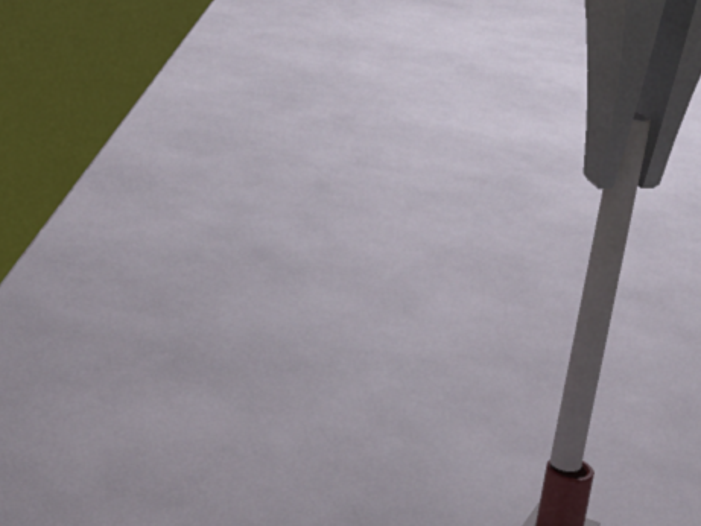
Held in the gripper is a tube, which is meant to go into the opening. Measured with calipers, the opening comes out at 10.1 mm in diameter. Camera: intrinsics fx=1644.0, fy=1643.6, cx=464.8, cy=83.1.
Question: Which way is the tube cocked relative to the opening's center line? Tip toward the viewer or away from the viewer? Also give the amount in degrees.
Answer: 1° toward
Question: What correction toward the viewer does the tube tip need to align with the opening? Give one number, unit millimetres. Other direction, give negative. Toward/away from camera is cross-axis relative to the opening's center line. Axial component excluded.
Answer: 0.0
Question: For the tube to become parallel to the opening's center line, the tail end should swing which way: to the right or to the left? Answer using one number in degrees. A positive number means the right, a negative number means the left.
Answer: -1
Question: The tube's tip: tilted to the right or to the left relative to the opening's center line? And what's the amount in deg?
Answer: 1° left
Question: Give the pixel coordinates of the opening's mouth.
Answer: (570,468)
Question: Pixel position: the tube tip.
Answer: (565,462)
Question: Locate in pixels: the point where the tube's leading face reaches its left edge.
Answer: (549,459)
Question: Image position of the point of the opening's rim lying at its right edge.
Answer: (587,471)
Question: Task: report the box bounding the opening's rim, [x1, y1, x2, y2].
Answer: [553, 459, 587, 477]
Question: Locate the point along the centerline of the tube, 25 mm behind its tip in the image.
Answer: (580,387)
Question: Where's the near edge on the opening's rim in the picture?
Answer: (568,476)
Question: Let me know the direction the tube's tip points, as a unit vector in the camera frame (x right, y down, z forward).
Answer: [-0.16, 0.95, 0.27]
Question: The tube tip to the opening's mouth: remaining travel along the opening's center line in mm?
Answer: 1.3 mm
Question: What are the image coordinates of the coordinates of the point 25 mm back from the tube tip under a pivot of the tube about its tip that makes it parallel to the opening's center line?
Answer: (579,387)
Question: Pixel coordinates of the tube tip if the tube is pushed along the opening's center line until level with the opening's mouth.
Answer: (564,466)
